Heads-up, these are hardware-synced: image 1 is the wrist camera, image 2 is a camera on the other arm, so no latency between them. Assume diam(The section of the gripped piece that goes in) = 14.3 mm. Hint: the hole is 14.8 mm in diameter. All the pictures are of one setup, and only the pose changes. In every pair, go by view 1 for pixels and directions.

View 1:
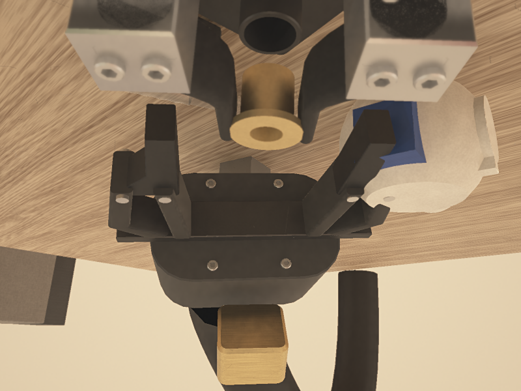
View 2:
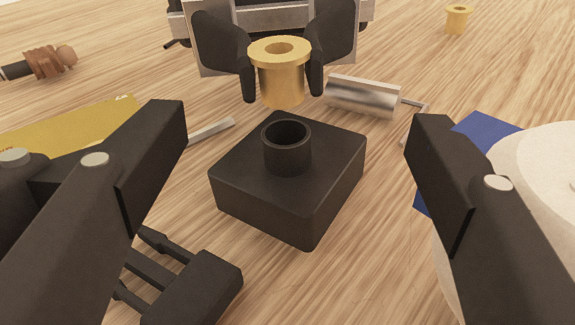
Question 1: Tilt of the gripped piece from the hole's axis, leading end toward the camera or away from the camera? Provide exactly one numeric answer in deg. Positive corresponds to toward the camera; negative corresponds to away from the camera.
0
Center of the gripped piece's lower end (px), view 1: (268, 78)

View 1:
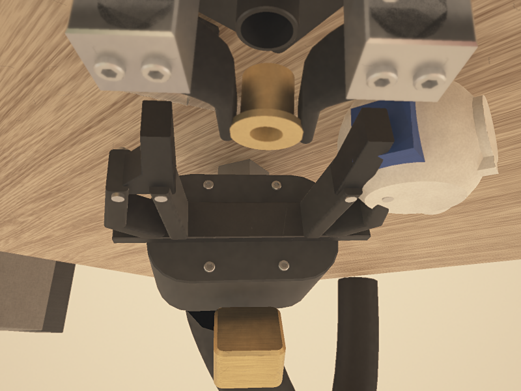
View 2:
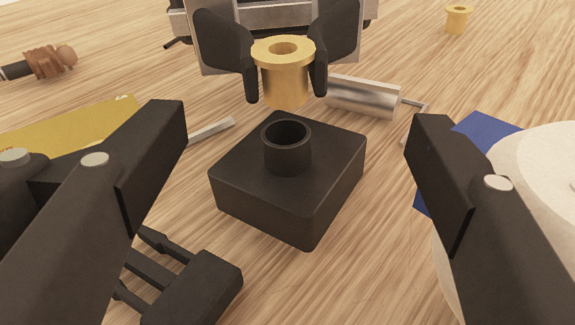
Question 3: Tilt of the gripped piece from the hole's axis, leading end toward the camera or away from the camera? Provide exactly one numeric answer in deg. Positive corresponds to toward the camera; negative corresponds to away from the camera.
1
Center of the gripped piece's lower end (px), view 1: (268, 78)

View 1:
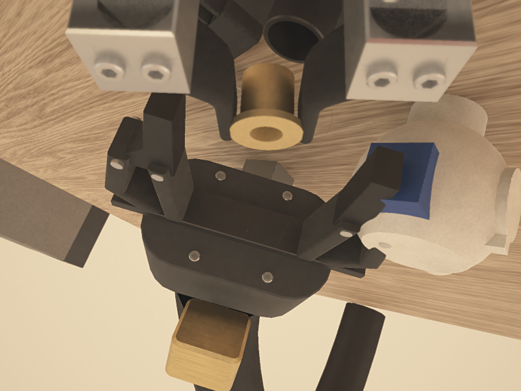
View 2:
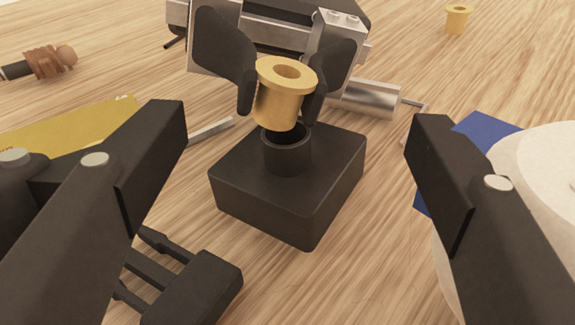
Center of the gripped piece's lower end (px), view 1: (268, 78)

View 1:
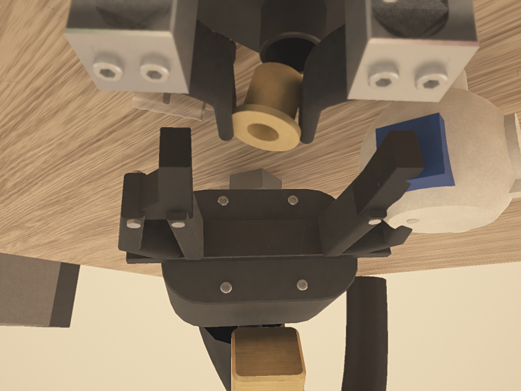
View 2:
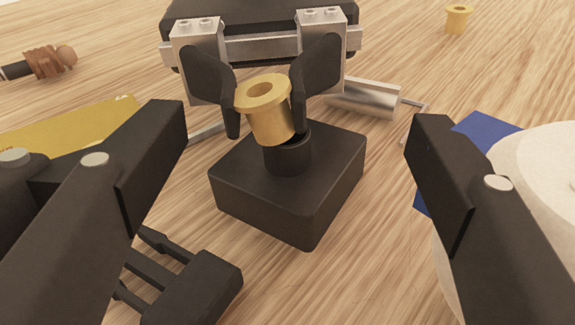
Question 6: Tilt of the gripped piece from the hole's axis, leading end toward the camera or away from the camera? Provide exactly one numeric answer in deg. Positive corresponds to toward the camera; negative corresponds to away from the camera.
-2
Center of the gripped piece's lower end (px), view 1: (278, 80)
